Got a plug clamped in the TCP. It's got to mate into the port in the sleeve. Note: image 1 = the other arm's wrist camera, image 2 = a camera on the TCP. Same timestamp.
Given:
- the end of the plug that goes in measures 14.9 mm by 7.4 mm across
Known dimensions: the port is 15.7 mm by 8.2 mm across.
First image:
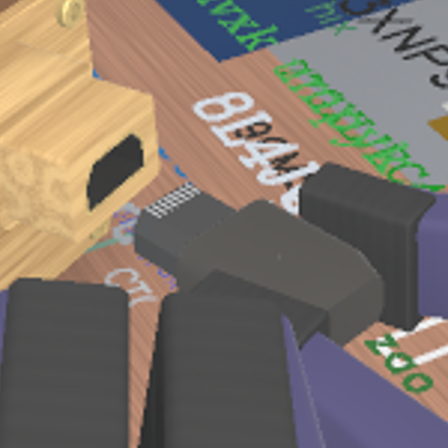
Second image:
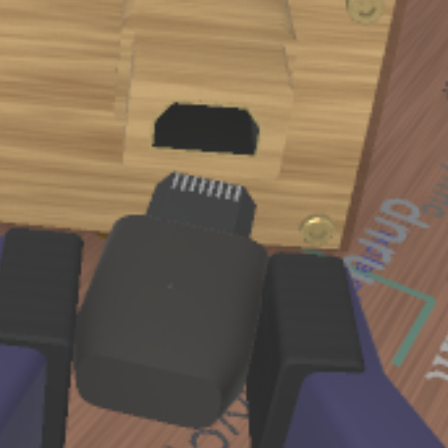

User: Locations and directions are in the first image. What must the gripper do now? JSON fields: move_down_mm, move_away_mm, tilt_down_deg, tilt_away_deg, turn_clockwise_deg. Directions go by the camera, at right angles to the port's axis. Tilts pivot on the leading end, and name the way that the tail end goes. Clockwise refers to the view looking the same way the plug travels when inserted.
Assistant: {"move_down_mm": -4.3, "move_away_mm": -4.2, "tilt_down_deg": -9, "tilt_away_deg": 7, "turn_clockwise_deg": -1}
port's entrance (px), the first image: (114, 168)
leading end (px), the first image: (164, 213)
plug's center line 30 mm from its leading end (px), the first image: (298, 292)
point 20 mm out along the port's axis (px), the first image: (214, 202)
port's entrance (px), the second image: (207, 128)
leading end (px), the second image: (205, 198)
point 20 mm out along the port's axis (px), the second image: (211, 208)
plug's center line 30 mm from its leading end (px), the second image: (164, 338)
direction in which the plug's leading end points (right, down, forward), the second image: [0.20, -0.46, 0.86]
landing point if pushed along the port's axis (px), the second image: (204, 161)
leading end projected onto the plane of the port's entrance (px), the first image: (118, 196)
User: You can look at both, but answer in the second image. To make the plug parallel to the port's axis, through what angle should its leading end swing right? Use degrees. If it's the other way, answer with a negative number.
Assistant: -11.4
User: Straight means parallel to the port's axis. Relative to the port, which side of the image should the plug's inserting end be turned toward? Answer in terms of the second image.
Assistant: Left
